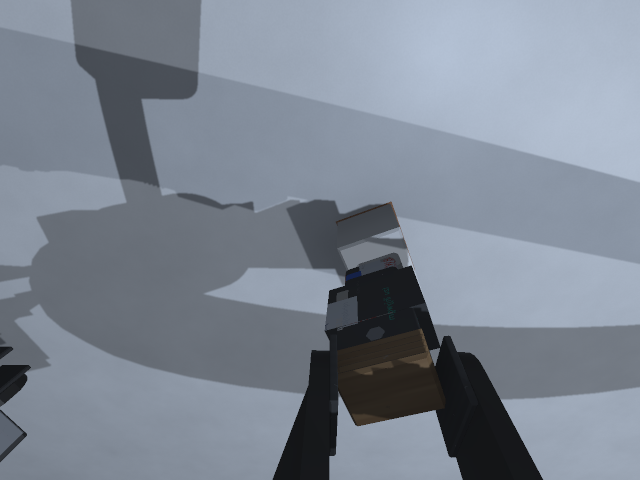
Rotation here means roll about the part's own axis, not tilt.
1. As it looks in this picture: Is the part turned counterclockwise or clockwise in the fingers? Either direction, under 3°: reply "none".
counterclockwise
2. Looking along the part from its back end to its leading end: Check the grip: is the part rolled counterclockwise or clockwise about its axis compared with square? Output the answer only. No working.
counterclockwise
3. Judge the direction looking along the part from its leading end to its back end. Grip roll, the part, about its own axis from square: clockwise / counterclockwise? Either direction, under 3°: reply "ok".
clockwise
